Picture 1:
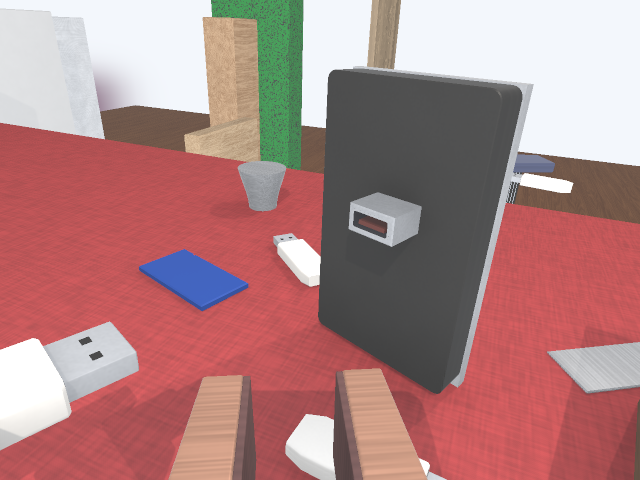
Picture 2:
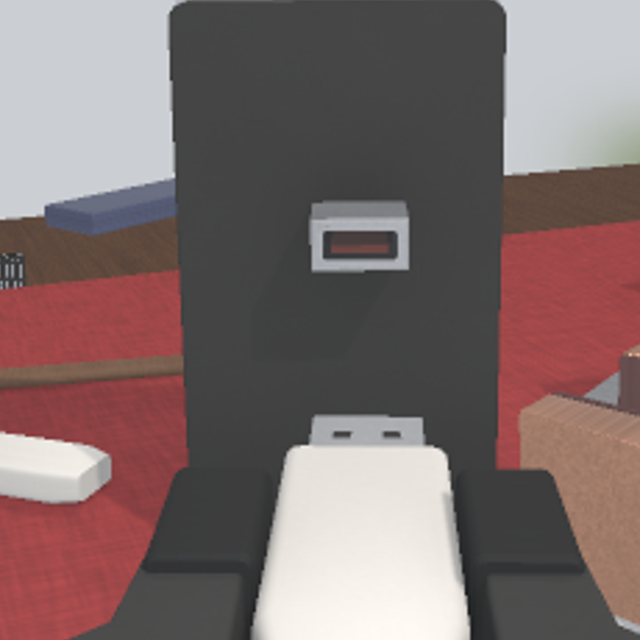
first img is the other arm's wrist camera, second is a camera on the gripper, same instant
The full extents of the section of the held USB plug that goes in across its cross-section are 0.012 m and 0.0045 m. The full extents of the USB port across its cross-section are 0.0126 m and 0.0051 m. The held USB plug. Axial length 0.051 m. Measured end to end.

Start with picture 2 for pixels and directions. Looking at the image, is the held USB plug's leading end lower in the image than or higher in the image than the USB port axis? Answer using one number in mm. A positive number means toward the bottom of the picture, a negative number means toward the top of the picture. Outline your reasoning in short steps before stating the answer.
Tip at (367, 434), USB port at (359, 245)
Gap along the axis ≈ 73.8 mm
Pushed straight in, it lands at (359, 264)
Its miss has a component of 19.0 px toward the bottom of the picture
Scale that way ≈ 5.73 px/mm
Offset = 19.0 / 5.73 = 3.3 mm
Answer: +3.3
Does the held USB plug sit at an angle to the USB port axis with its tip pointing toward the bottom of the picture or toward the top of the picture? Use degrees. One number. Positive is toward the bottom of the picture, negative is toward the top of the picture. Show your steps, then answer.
Tip at (367, 434)
30 mm back along its center line: (363, 564)
If it were straight, that would be at (374, 570)
The difference has a component of 6.0 px toward the top of the picture
At about 10.49 px/mm, that's 6.0 / 10.49 = 0.6 mm
Its back end leans asin(0.6 / 30) = 1° that way, so its tip points toward the bottom of the picture
Answer: +1
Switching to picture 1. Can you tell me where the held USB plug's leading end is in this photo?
(124, 344)
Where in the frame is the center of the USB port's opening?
(369, 224)
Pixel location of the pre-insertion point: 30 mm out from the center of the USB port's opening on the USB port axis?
(295, 256)
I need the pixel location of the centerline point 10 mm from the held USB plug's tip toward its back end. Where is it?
(66, 369)
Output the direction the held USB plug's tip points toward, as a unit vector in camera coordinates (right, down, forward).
[0.72, -0.26, 0.65]
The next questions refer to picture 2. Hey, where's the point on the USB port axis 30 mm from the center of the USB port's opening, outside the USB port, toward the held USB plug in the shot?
(362, 295)
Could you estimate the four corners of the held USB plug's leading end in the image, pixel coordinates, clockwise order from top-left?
(313, 415), (422, 416), (421, 454), (313, 453)
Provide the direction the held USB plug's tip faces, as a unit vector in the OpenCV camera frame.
[0.03, -0.23, 0.97]
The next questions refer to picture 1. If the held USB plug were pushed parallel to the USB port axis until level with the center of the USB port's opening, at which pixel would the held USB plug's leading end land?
(368, 234)
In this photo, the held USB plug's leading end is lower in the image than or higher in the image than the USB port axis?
lower
